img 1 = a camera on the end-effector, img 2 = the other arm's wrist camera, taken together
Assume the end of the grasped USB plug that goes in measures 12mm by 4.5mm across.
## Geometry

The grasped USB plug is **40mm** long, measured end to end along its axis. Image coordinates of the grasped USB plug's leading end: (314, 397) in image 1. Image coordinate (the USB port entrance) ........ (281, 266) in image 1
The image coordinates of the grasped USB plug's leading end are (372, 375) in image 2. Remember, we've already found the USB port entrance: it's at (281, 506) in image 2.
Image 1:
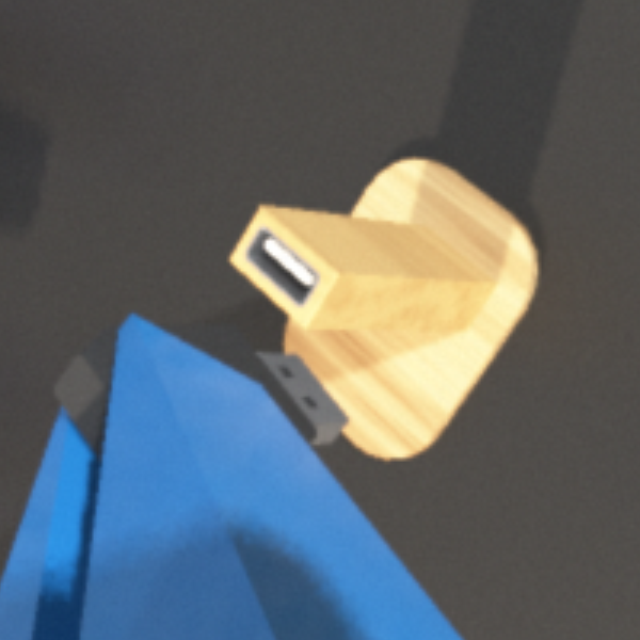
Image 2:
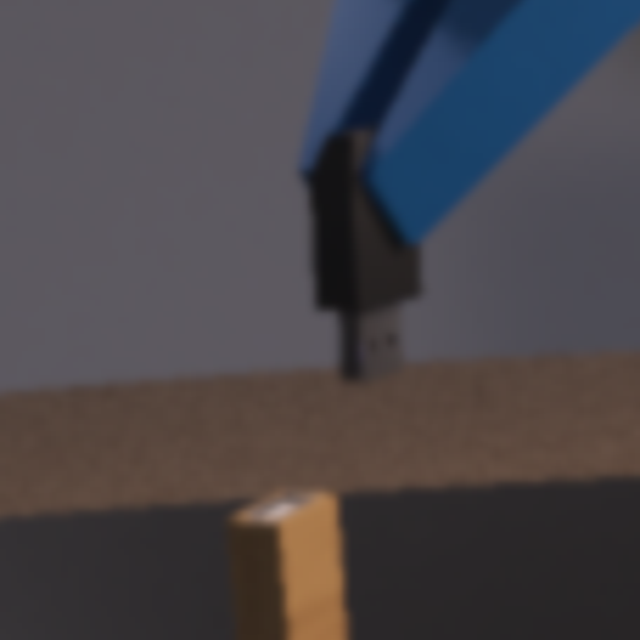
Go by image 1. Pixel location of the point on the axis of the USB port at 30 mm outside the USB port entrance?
(145, 256)

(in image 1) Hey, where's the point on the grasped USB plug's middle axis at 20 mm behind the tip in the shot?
(214, 404)

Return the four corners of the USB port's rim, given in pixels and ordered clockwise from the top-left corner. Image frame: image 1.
(262, 227), (318, 277), (301, 305), (246, 255)

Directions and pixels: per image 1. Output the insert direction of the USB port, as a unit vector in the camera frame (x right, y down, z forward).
[0.65, 0.01, 0.76]

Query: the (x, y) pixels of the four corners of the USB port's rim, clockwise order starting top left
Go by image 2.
(247, 515), (288, 495), (315, 497), (274, 518)

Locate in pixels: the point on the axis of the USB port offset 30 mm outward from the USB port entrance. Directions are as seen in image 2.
(267, 314)

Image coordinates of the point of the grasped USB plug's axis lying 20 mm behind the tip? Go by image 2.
(367, 254)

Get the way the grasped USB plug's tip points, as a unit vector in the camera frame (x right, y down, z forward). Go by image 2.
[0.02, 0.93, 0.38]

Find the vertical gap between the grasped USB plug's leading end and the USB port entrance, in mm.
16.1

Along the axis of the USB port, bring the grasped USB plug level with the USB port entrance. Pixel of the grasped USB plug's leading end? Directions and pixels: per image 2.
(378, 470)

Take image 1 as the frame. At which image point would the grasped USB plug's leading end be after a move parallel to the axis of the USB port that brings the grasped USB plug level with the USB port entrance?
(381, 393)

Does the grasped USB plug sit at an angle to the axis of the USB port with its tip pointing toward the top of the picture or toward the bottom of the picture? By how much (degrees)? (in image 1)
1° up

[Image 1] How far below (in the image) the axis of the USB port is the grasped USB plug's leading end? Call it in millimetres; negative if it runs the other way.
17.8

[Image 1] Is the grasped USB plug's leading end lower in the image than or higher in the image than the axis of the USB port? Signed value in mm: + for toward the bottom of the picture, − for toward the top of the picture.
17.8

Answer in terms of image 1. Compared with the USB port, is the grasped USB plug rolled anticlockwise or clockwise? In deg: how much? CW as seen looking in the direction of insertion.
8° clockwise

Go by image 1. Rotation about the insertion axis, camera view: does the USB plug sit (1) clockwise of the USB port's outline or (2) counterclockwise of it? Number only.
1

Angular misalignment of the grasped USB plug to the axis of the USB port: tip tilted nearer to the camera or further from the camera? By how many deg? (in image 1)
1° nearer

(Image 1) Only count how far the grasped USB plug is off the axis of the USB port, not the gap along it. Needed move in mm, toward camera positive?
-17.1 mm

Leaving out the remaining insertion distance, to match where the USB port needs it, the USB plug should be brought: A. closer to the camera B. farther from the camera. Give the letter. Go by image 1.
B

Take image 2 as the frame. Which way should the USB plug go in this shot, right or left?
It should go left.

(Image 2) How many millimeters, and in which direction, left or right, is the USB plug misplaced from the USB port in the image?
15.9 mm, right
